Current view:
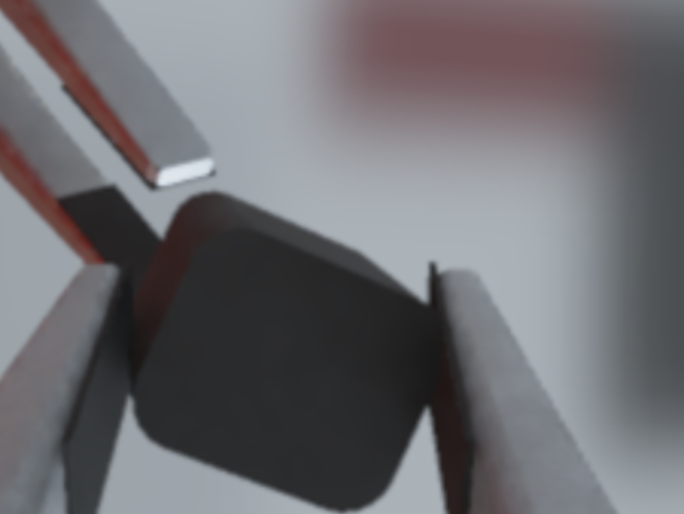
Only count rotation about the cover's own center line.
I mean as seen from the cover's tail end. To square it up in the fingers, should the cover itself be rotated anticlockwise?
yes
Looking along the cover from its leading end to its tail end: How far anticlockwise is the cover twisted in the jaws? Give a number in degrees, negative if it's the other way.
24
